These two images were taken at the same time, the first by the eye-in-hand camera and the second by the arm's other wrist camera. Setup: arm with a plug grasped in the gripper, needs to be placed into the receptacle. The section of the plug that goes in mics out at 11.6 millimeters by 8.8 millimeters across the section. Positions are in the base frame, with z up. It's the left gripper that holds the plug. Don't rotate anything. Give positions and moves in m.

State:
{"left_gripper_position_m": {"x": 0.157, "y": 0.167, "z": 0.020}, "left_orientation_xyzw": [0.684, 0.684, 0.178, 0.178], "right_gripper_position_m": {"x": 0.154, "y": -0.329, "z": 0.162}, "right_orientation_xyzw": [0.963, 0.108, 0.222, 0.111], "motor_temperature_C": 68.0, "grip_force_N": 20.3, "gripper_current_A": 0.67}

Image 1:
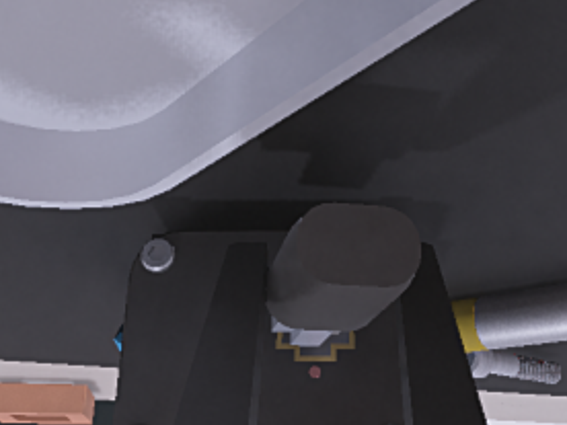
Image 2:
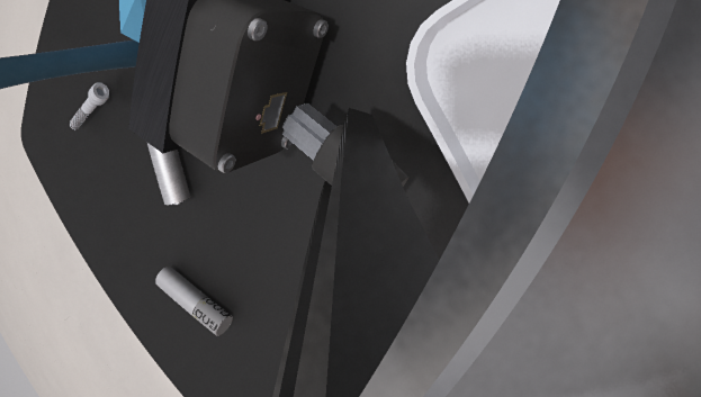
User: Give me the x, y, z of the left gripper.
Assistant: {"x": 0.157, "y": 0.167, "z": 0.020}
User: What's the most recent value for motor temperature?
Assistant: 68.0 C
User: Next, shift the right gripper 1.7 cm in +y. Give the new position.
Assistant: {"x": 0.154, "y": -0.312, "z": 0.162}
